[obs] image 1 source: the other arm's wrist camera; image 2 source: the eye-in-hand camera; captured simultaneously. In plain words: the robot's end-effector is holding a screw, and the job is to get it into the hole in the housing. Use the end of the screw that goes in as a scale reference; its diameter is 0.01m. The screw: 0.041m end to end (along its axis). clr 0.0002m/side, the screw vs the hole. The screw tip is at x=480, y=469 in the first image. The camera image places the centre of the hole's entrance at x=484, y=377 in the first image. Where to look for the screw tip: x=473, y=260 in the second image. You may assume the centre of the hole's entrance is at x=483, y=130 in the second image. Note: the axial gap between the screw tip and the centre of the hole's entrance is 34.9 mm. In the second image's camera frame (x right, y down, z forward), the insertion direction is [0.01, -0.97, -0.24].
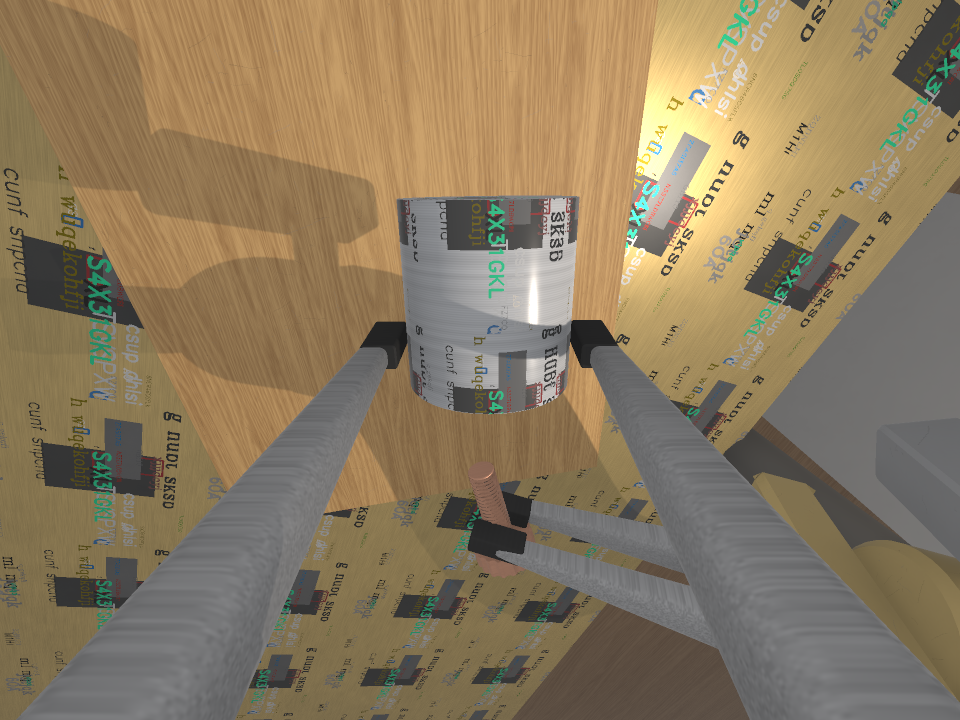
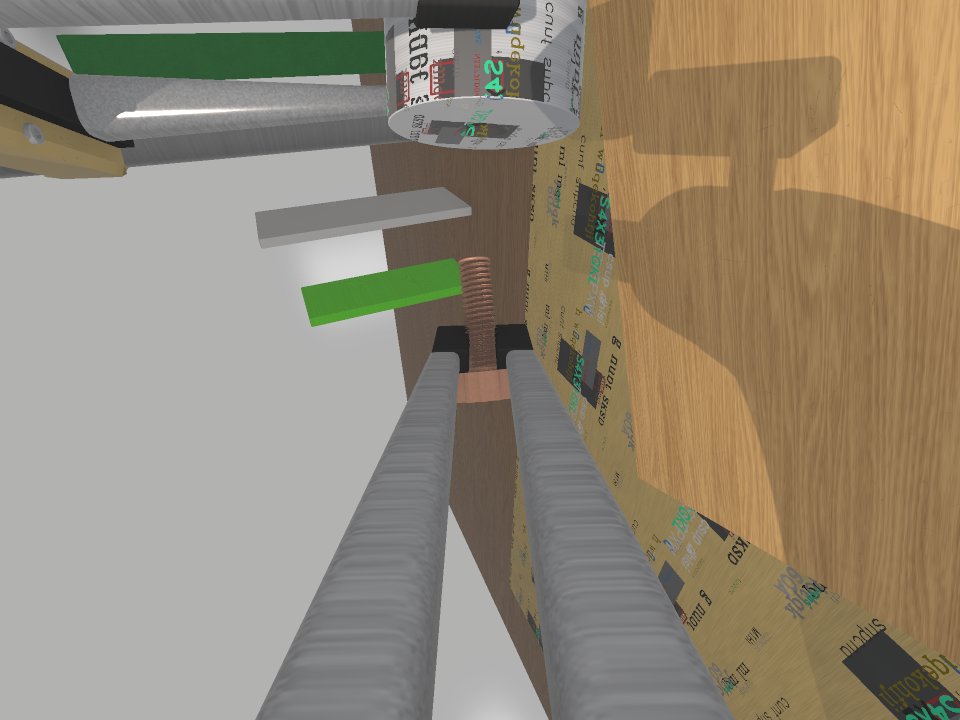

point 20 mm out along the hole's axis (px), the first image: x=485, y=429
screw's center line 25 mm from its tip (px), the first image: x=496, y=521
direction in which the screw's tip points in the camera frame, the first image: [-0.25, -0.88, -0.41]
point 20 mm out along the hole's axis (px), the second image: x=482, y=206
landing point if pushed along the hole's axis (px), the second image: x=474, y=131
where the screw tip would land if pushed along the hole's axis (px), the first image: x=479, y=379
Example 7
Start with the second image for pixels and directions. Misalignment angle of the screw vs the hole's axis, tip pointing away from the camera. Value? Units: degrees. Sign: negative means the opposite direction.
12.7
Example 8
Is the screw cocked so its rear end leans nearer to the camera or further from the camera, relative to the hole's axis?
nearer
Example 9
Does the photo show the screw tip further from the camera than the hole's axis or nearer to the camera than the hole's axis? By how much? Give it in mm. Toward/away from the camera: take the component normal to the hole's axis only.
further, 1 mm
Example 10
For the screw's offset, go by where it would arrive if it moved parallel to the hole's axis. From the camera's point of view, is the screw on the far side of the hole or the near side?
The far side
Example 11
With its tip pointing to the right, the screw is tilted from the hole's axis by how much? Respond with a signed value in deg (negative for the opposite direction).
-6.0
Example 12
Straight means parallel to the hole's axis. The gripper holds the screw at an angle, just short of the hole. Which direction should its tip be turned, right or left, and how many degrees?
Right, 6.0 degrees
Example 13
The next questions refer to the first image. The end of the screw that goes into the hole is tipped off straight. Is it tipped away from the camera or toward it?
toward
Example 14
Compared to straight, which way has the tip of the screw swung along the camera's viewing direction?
Toward the camera
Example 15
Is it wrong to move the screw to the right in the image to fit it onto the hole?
No
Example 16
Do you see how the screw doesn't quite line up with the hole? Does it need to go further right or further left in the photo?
It needs to go further right.
